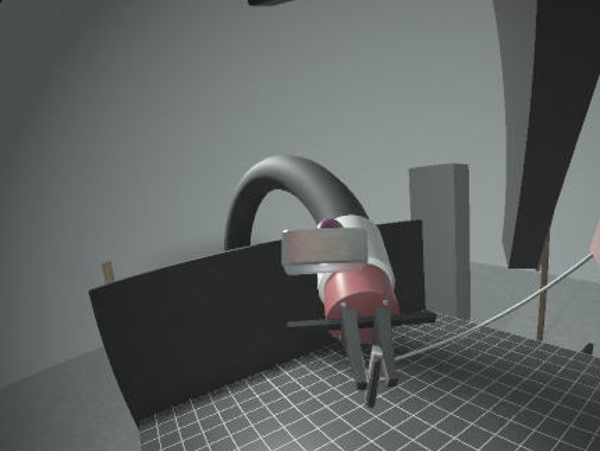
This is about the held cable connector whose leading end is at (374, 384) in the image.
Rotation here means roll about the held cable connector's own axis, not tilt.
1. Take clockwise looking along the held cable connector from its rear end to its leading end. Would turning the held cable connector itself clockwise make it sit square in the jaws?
yes
